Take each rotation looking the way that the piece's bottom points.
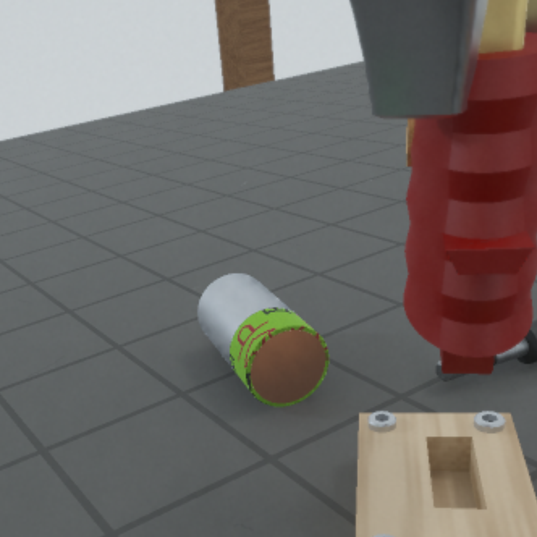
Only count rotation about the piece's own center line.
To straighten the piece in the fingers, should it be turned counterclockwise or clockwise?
clockwise
